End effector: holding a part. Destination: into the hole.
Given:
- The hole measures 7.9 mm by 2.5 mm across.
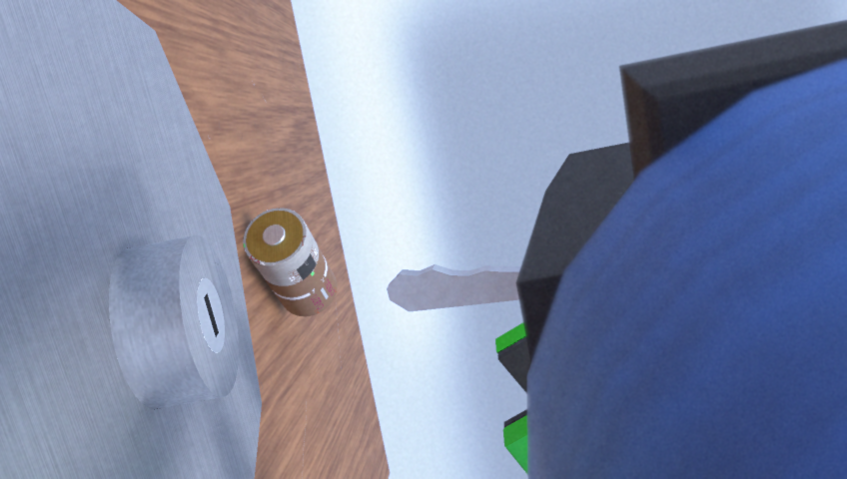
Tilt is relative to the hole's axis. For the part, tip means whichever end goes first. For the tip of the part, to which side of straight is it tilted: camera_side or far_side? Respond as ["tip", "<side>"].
["tip", "far_side"]

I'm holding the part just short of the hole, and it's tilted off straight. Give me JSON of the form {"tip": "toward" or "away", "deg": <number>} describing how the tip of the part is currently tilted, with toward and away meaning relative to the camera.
{"tip": "away", "deg": 10.2}

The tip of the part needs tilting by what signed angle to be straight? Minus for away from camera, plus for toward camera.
+10.2°

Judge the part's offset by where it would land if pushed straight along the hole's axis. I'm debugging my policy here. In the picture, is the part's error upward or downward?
Downward

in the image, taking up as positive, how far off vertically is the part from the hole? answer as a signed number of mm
-1.7 mm

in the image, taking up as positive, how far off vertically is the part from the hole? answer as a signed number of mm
-1.7 mm

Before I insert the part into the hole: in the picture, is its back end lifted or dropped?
Dropped
